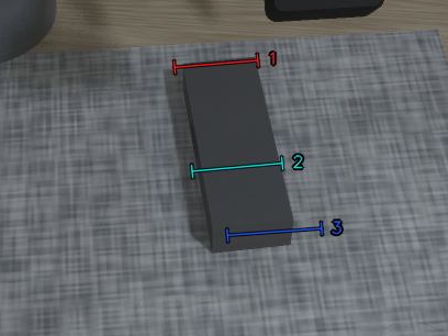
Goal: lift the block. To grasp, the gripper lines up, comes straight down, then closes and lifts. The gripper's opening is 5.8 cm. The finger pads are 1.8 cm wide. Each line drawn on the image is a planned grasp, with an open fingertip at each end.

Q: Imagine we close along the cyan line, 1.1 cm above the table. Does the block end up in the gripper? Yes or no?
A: Yes
